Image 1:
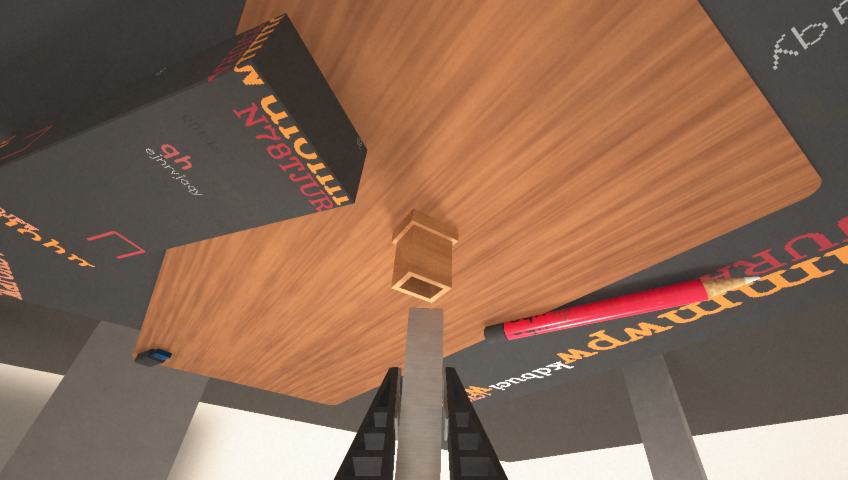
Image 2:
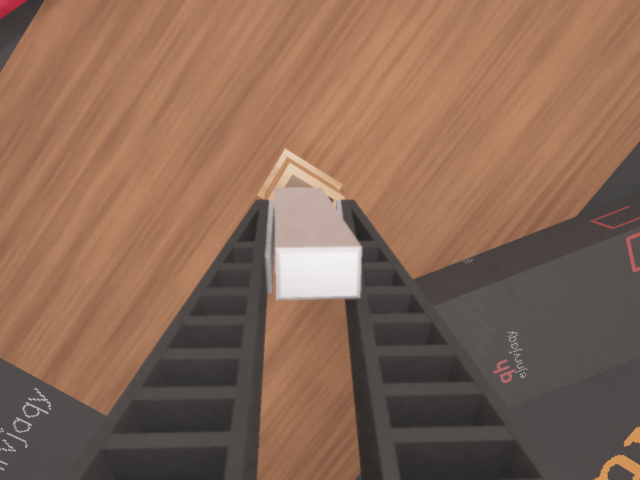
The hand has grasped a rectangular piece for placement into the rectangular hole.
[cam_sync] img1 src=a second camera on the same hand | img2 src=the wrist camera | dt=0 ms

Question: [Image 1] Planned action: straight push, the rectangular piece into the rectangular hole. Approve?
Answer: No. Roll the rectangular piece 32° clockwise, as seen from its back end. Shift the rectangular piece 2.8 mm left and 1.6 mm to the near side. Then slide it straight in.
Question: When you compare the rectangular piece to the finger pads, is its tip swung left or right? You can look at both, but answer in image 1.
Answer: right
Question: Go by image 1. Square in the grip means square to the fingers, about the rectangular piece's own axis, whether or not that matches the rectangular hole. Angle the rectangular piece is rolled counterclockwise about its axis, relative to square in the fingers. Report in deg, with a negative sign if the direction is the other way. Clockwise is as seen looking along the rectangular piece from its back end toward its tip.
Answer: 0
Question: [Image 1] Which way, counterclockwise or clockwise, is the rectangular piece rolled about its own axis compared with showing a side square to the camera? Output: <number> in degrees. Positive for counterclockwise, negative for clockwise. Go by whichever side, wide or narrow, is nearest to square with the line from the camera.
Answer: 1
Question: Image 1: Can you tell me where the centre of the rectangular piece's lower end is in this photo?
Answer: (426, 312)
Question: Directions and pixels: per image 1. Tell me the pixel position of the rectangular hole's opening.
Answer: (421, 288)
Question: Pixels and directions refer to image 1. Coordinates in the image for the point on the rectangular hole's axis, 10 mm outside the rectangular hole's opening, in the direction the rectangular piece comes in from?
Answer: (419, 309)
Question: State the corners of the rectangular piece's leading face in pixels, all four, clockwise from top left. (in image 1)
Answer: (411, 307), (441, 308), (441, 317), (411, 316)
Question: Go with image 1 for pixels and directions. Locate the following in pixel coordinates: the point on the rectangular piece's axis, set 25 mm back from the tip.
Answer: (423, 373)
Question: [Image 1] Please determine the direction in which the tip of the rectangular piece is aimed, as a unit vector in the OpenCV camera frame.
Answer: [0.05, -0.77, 0.63]
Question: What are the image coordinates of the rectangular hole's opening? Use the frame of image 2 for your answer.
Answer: (304, 201)
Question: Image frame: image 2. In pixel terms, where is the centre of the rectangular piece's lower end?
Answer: (297, 202)
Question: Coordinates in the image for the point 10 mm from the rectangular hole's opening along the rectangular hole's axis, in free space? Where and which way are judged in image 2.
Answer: (307, 207)
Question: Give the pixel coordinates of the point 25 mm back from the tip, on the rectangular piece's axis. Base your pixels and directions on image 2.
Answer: (302, 219)
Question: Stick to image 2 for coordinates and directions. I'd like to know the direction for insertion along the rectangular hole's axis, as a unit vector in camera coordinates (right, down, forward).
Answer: [-0.10, -0.24, 0.97]
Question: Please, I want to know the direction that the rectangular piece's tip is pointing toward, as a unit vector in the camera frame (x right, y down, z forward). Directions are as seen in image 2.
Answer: [-0.09, -0.24, 0.97]
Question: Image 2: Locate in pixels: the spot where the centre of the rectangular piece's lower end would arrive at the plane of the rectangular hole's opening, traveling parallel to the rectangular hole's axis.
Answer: (296, 196)
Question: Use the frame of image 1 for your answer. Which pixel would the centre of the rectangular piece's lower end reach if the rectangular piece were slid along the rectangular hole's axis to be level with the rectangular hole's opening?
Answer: (427, 290)
